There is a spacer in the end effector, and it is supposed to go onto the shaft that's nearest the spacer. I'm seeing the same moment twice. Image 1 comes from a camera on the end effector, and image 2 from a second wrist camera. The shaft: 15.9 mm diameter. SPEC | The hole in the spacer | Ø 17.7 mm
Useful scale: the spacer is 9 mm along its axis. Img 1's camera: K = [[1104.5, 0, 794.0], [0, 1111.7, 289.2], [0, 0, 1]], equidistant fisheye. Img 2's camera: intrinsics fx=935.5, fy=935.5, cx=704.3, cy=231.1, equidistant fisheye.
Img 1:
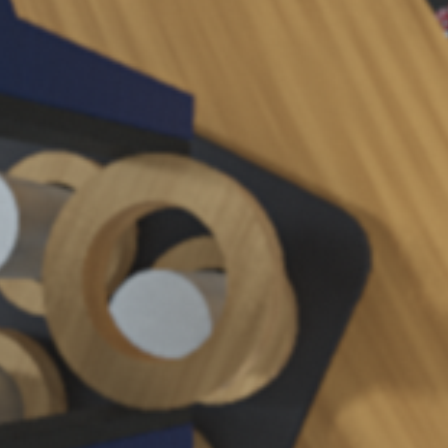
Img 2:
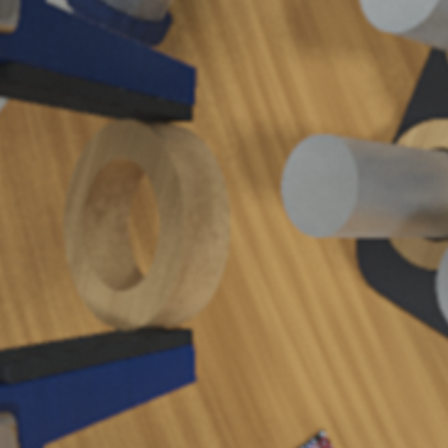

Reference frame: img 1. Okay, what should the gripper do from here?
Shift the spacer 9 mm left and 6 mm down in the image. Then guide it straight on.
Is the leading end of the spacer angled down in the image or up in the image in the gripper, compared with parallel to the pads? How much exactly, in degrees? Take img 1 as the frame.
0 deg
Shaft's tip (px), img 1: (158, 328)
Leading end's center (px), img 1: (173, 281)
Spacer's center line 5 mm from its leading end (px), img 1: (161, 281)
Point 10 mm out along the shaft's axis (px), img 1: (138, 331)
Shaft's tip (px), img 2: (318, 185)
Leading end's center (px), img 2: (165, 225)
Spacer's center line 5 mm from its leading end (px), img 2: (139, 224)
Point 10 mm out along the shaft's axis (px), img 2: (275, 182)
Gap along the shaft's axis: 24 mm
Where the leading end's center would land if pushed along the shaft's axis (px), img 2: (277, 226)
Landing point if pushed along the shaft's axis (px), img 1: (216, 282)
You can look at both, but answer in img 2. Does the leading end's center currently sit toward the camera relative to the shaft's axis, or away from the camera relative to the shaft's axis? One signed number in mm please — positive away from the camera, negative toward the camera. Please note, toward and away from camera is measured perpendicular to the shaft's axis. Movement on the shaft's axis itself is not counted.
9
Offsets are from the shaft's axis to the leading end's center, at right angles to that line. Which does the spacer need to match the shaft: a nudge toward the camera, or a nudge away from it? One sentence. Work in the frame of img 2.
It needs a nudge toward the camera.
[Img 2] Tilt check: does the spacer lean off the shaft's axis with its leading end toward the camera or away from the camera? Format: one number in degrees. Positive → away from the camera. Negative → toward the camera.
0
